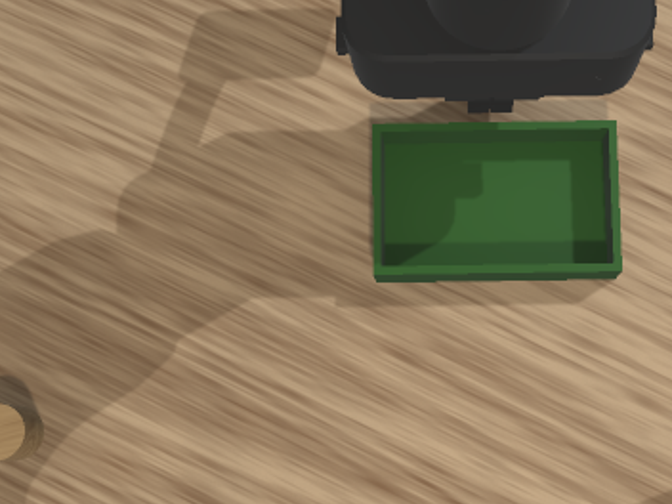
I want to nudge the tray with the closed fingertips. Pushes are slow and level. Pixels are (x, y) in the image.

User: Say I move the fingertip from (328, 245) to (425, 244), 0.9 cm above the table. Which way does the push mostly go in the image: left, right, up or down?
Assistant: right

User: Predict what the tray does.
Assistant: It slides, and turns counterclockwise by about 5° (seen from above).
